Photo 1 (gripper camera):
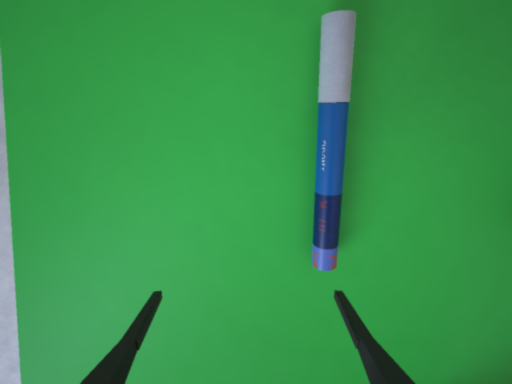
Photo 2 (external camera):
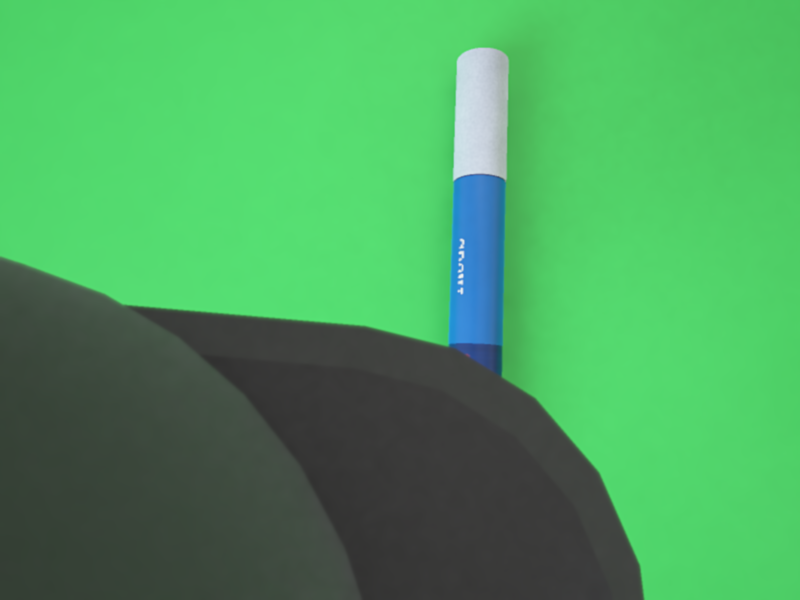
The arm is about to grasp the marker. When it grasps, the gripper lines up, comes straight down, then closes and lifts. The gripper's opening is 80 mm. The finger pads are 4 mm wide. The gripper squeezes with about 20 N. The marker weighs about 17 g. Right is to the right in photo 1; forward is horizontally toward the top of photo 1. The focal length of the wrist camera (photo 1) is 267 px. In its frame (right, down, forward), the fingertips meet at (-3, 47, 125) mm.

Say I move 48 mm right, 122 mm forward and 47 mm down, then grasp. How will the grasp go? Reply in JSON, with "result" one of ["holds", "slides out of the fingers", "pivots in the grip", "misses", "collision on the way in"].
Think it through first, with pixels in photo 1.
Open fingertips: (262, 20) and (424, 23)
Their height above the table: 8 mm
Way in: clear.
The fingers overlap it by 8 mm from their tips.
Width at the pads: 15 mm
Once gripped, the pads press on it head-on.
Weight: about 17 g
Center of mass: (330, 157), 67 mm horizontally from the middle of where it's gripped
The pads can hold that.
Answer: {"result": "holds"}

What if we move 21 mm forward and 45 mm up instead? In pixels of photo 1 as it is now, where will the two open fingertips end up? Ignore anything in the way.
(102, 340) and (387, 338)

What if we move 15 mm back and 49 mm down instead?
(187, 263) and (309, 262)

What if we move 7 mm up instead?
(157, 304) and (338, 303)

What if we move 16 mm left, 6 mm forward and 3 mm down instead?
(128, 280) and (300, 280)

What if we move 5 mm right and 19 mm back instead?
(175, 326) and (339, 325)

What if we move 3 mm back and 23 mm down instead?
(175, 269) and (320, 269)

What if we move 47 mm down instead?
(185, 243) and (312, 243)
